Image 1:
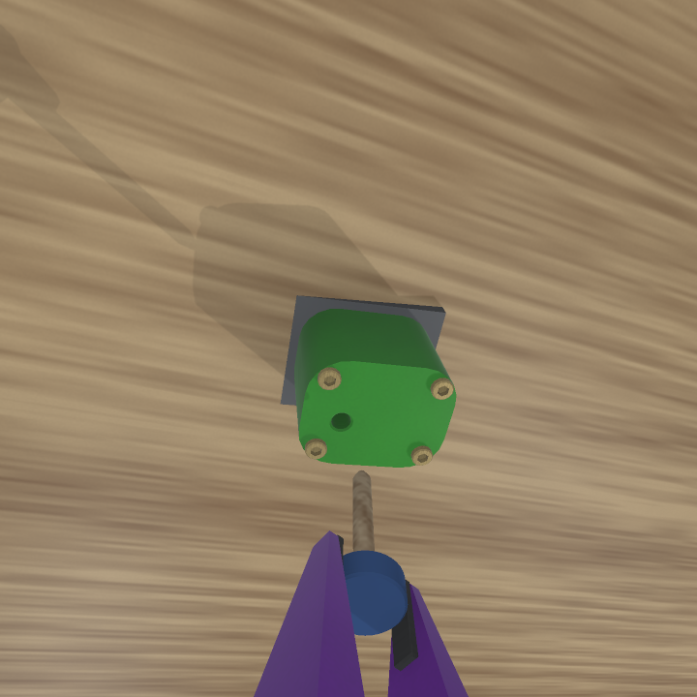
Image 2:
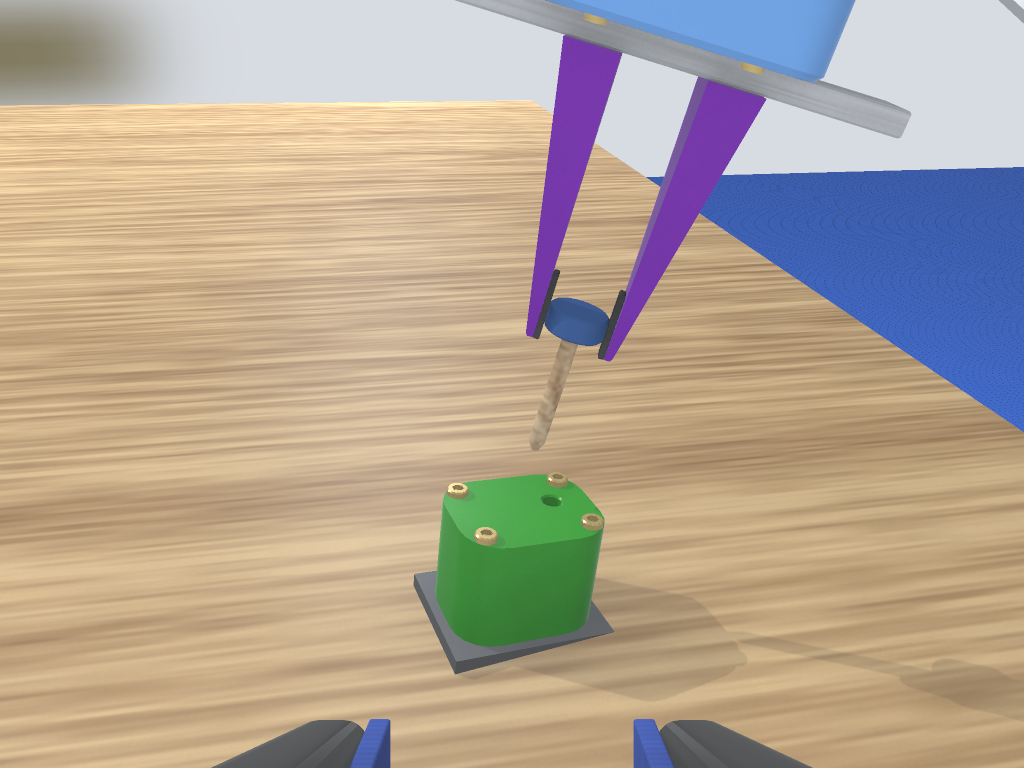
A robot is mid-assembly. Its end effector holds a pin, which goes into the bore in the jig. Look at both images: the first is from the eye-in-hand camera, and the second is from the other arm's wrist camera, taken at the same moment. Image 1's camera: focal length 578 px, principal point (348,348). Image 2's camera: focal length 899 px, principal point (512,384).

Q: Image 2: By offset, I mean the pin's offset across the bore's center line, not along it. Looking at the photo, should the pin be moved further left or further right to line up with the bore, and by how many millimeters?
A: Further right, 7 mm
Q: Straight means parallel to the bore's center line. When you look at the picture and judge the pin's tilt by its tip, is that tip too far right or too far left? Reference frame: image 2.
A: The tip is too far left.
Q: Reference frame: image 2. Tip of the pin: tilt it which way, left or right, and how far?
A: 10° to the right
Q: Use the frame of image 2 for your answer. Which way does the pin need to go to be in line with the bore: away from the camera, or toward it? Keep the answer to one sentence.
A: It needs to go toward the camera.
